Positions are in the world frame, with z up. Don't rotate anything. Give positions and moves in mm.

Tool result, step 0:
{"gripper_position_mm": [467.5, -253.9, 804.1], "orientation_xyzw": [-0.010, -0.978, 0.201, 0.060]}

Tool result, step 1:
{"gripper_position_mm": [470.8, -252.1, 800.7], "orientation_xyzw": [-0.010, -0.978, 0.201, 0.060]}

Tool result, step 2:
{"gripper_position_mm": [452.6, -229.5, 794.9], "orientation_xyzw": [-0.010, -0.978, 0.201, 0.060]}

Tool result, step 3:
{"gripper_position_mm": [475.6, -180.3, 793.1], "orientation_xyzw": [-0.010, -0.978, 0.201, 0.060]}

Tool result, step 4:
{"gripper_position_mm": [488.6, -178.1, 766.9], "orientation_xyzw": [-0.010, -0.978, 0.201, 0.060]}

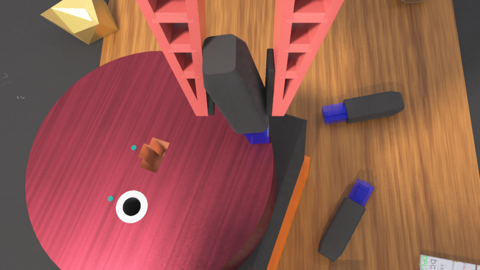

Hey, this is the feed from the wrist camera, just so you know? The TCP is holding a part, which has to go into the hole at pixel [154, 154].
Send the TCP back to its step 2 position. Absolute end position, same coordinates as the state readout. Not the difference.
[452.6, -229.5, 794.9]
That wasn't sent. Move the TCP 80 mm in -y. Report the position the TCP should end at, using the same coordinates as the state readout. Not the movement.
[488.6, -258.1, 766.9]
